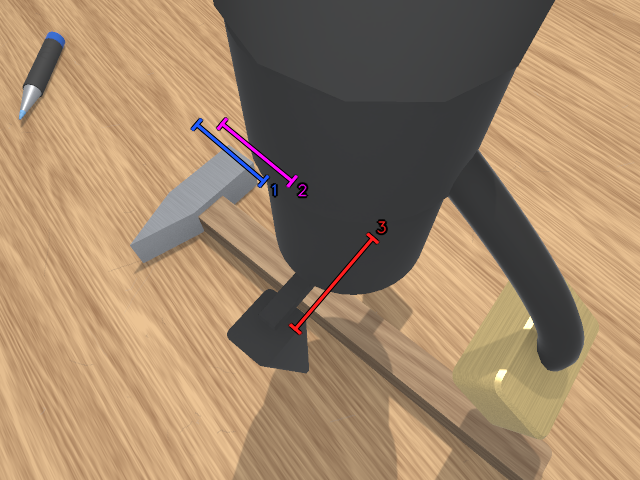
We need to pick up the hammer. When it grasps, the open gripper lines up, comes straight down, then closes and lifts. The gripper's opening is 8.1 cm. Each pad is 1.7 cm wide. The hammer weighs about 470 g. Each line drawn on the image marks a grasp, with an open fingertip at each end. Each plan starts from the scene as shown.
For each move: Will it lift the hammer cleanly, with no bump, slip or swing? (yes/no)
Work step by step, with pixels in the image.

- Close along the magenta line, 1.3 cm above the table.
Open fingertips: [222, 123] and [292, 181]
Way in: clear.
Between the pads: nothing. They close 0.6 cm to the side of it.
Answer: no

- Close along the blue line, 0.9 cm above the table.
Open fingertips: [196, 124] and [263, 181]
Way in: clear.
The fingers overlap it by 1.7 cm from their tips.
They meet a corner or a slope.
That's too steep for friction to hold.
Answer: no
